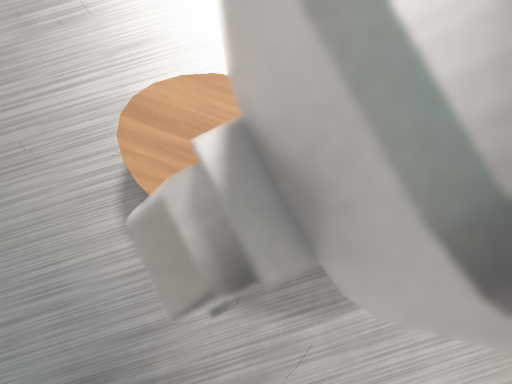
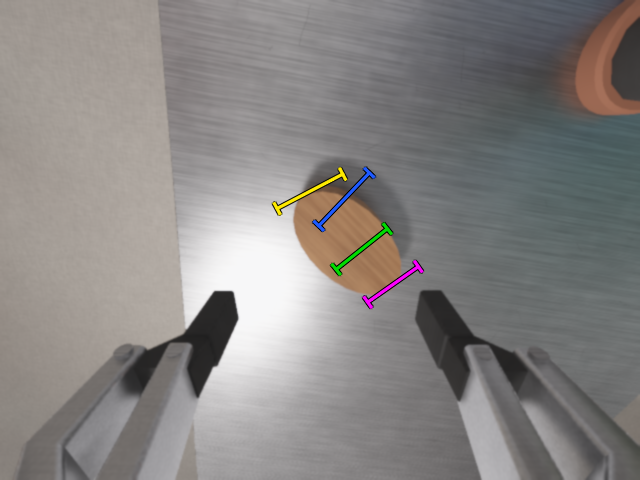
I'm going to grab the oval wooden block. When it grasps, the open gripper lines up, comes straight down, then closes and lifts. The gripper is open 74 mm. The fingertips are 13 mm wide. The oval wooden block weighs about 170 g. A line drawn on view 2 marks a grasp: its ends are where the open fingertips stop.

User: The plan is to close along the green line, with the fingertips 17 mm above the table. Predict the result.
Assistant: A finger hits the oval wooden block on the way in.
